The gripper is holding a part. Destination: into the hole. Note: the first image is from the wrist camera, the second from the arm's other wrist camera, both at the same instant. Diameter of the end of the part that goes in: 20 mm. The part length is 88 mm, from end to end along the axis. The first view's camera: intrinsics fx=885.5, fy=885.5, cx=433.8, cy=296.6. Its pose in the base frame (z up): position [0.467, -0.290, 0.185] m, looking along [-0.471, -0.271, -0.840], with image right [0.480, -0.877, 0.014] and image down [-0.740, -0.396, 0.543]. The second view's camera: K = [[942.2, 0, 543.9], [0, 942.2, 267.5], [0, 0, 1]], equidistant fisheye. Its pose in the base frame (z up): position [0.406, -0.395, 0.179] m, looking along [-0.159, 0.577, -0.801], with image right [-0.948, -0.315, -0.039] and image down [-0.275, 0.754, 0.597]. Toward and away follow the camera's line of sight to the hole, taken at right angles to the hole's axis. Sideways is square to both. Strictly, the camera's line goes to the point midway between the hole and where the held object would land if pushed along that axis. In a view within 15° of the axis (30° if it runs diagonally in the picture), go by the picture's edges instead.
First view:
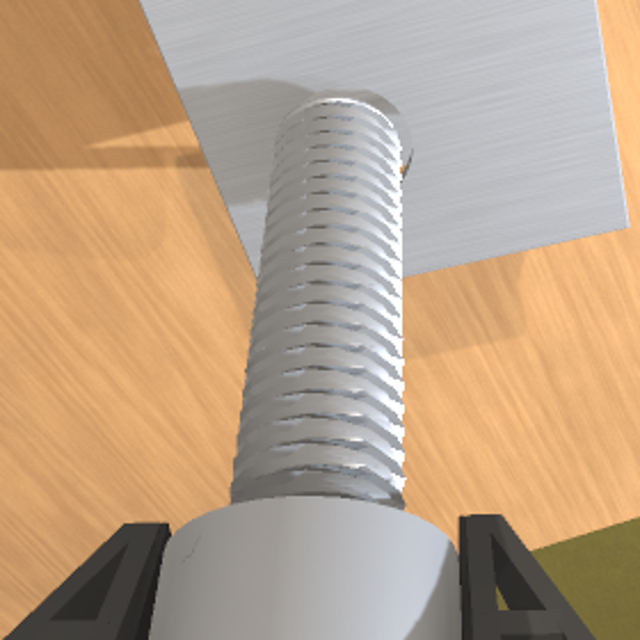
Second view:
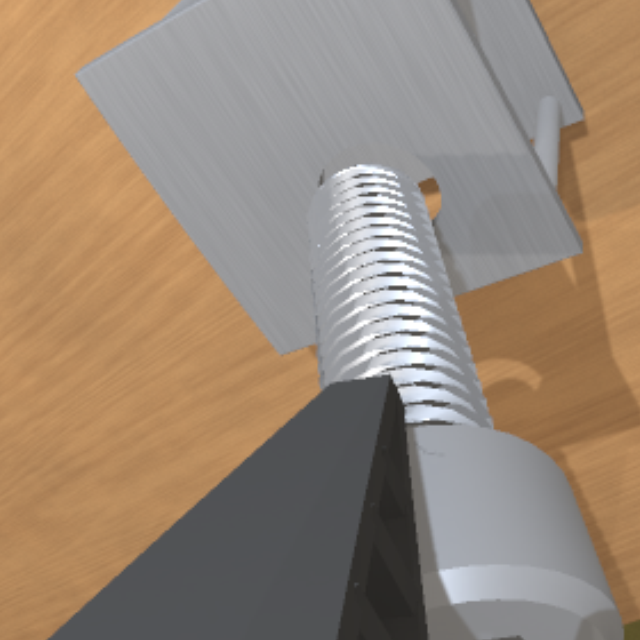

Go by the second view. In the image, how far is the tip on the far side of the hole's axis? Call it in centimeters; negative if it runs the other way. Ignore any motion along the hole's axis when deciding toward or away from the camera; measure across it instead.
0.21

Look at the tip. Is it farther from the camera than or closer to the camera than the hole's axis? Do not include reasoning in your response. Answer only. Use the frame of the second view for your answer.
farther

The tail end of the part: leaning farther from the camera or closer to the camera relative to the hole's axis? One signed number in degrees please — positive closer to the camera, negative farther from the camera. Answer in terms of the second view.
10.0

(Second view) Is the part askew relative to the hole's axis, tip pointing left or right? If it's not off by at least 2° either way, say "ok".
left

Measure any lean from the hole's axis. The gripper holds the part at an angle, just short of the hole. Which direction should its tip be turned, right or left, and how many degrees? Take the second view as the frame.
Right, 13.6 degrees

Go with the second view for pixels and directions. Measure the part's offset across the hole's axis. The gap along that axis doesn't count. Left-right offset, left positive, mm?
0.9 mm

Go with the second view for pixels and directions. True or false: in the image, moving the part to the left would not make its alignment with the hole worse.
False
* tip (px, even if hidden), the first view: [338, 144]
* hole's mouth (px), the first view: [349, 148]
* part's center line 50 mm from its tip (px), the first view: [322, 413]
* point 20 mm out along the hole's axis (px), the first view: [339, 204]
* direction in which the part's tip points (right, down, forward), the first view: [-0.03, -0.76, 0.65]
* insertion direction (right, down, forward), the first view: [-0.01, -0.54, 0.84]
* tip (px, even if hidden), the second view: [367, 215]
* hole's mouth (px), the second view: [379, 198]
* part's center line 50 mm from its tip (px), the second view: [404, 417]
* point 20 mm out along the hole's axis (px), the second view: [354, 271]
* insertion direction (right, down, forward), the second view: [0.04, -0.60, 0.80]
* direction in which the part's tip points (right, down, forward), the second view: [-0.24, -0.52, 0.82]
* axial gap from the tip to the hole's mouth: 0.28 cm
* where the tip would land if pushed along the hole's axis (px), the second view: [370, 206]
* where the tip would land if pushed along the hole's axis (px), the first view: [339, 137]

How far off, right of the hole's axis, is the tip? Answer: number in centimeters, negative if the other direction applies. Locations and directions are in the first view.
-0.17

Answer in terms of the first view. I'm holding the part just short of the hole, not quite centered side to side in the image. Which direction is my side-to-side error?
Leftward.
